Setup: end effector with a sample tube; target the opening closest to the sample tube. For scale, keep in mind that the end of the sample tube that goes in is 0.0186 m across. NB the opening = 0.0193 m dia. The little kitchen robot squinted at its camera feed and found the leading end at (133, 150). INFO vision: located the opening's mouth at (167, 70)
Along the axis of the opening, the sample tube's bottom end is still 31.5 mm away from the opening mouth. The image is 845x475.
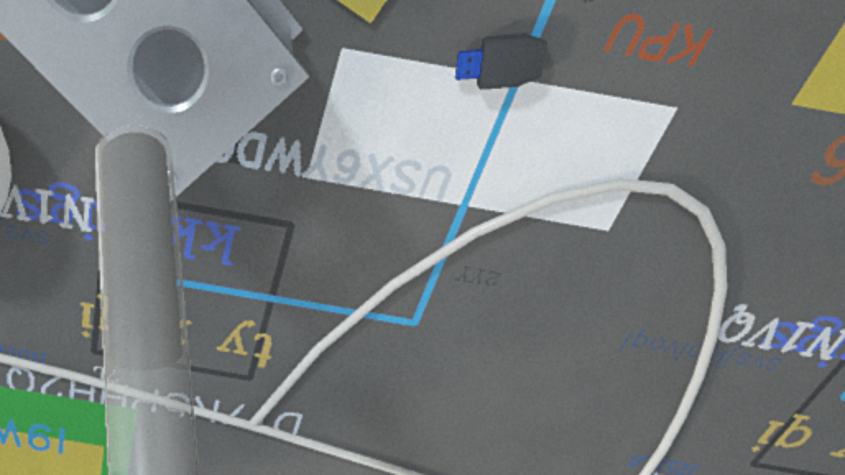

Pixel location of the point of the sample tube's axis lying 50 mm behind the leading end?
(144, 333)
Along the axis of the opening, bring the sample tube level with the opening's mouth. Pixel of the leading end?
(147, 105)
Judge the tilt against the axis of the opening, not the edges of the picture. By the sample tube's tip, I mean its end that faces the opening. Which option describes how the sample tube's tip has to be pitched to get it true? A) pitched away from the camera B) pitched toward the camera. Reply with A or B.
A
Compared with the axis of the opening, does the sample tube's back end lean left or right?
right
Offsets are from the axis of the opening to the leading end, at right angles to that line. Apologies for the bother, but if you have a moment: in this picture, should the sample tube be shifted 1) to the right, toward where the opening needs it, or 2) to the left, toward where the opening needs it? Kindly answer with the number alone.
1
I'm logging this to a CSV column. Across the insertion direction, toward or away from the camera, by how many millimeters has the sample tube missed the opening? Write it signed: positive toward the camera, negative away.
-10.3
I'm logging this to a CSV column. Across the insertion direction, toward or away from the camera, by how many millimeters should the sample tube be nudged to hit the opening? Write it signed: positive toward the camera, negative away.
10.3
